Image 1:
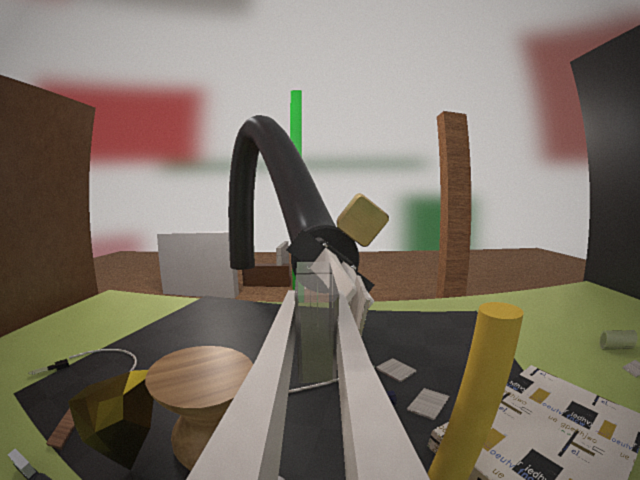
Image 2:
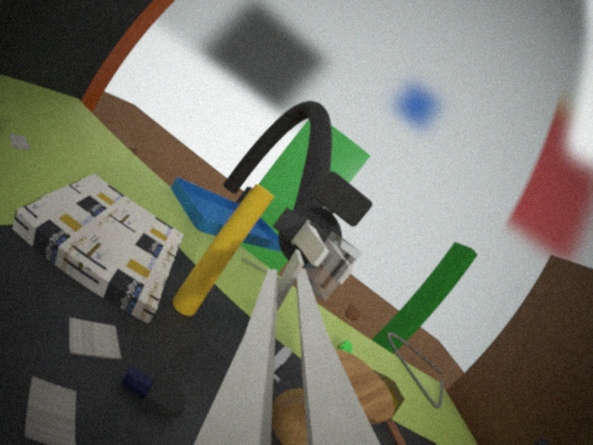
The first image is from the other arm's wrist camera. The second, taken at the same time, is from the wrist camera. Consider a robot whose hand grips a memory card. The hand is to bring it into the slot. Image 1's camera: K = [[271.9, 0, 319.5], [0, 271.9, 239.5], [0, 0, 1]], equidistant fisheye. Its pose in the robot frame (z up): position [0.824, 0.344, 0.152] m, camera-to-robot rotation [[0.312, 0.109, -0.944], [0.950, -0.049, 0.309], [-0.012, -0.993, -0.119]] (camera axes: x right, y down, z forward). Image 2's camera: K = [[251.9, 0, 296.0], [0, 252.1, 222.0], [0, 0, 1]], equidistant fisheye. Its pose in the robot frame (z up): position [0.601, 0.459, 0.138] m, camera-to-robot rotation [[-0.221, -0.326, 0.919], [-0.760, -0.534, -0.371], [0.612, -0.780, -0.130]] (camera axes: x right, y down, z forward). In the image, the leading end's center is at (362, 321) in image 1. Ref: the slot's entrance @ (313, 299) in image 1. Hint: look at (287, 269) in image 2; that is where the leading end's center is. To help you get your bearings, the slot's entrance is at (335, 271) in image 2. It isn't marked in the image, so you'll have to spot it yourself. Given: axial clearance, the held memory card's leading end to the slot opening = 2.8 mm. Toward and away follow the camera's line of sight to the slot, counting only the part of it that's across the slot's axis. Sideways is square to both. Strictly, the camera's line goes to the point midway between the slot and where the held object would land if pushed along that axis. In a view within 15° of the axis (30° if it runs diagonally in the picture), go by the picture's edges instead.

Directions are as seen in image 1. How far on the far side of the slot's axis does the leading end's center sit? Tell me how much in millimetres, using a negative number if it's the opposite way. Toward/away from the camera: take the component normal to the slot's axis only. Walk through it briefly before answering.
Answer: Image 1: leading end at (362, 321), slot at (313, 299)
Image 2: leading end at (287, 269), slot at (335, 271)
Let g be the gap along the axis, d the offset away from image 1's camera, and s the offset to the right in image 1
s ≈ 19.2 mm
In image 1 it looks -12.7 mm out along the axis: 0.43 g - 0.89 d + 0.17 s = -12.7
In image 2 it looks -19.3 mm across the axis (right is positive): -1.0 d = -19.3
Solving: g = 2.8 mm, d = 19.3 mm
Answer: +19.3
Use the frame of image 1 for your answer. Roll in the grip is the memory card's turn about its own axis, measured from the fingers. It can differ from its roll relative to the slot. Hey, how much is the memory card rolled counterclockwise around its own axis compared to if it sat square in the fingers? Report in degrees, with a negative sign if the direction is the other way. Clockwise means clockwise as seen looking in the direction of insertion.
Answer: -30
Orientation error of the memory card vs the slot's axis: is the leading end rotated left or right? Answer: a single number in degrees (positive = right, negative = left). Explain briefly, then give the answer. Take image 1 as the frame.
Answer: Leading end at (362, 321)
30 mm back along its center line: (354, 295)
If it were straight, that would be at (352, 296)
The difference has a component of 2.3 px right
At about 1.73 px/mm, that's 2.3 / 1.73 = 1.3 mm
Its rear end leans asin(1.3 / 30) = 2° that way, so its leading end points left
Answer: -2
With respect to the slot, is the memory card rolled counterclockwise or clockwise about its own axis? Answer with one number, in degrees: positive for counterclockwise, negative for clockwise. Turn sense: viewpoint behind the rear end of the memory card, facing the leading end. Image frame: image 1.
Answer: +9
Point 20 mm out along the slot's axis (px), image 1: (312, 282)
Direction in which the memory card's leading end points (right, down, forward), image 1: [0.01, 0.22, -0.97]
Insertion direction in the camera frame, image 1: [0.06, 0.22, -0.97]
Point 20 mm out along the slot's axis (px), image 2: (344, 282)
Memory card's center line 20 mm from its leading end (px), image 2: (287, 279)
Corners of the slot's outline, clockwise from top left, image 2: (346, 252), (350, 255), (323, 289), (319, 287)
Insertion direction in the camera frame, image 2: [-0.08, -0.09, 0.99]
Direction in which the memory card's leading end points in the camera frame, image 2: [-0.04, -0.06, 1.00]
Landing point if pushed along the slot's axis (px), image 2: (286, 267)
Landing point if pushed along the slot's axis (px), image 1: (363, 324)
